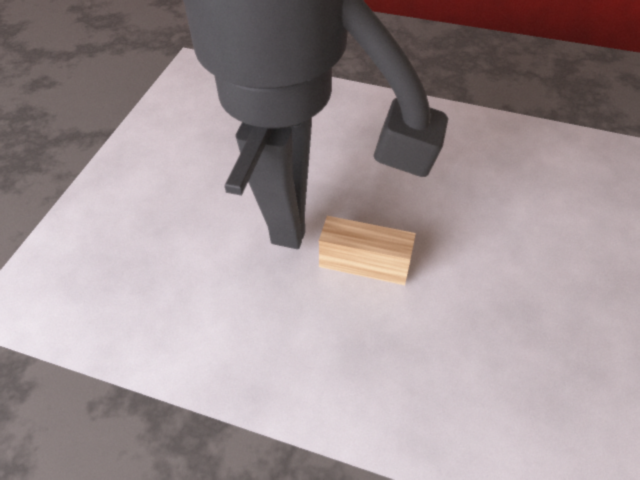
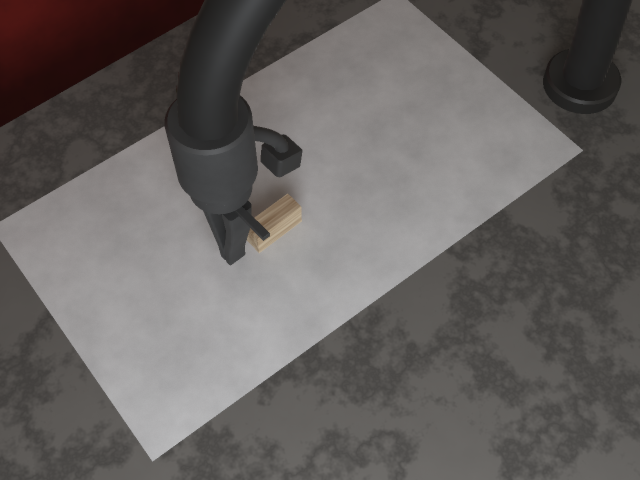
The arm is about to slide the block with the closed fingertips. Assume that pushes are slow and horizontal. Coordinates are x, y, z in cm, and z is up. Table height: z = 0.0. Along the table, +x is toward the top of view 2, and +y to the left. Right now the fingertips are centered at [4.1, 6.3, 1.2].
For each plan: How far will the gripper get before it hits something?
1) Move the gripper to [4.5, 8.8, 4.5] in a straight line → All the way
